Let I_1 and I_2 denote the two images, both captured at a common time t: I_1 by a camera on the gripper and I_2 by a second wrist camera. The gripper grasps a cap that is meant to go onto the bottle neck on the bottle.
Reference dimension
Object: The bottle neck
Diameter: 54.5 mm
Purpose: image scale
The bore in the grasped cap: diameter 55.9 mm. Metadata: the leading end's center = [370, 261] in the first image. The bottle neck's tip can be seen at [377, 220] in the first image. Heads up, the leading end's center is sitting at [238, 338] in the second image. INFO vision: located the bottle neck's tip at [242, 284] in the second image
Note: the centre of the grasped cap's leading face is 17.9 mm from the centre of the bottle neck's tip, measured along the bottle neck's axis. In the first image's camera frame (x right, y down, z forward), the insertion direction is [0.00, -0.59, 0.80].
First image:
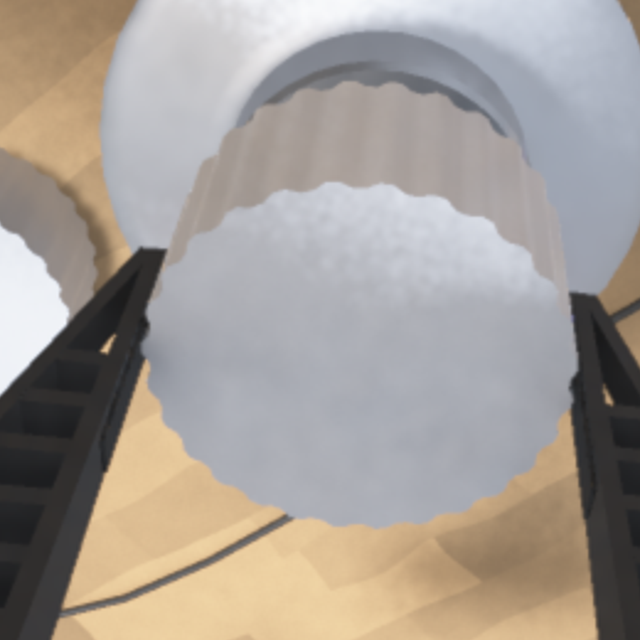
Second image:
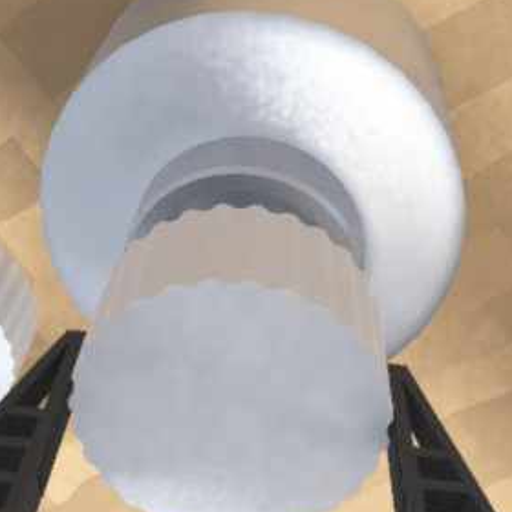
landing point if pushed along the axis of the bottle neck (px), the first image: [372, 210]
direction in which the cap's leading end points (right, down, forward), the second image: [0.04, -0.64, 0.76]
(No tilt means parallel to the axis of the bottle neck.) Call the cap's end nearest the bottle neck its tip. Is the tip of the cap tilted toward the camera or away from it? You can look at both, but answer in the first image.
toward
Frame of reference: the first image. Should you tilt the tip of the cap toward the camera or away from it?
away
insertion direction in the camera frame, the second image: [0.08, -0.69, 0.72]
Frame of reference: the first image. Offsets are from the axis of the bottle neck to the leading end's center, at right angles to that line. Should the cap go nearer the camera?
No
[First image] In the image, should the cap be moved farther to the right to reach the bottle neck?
Yes
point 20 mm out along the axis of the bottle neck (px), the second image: [233, 336]
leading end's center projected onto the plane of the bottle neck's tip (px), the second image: [246, 292]
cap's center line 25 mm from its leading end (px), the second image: [231, 410]
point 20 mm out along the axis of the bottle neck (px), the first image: [376, 279]
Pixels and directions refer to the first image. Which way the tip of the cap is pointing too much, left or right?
It points too much to the right.
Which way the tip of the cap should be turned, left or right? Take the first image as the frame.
It should be turned to the left.
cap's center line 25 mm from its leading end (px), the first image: [360, 358]
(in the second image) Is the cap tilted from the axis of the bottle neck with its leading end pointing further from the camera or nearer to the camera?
further
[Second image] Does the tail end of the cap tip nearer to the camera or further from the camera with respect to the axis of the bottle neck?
nearer
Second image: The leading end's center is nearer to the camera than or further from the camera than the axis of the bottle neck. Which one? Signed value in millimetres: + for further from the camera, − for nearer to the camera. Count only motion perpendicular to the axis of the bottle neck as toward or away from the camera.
1.8
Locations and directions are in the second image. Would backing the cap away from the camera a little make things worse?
Yes
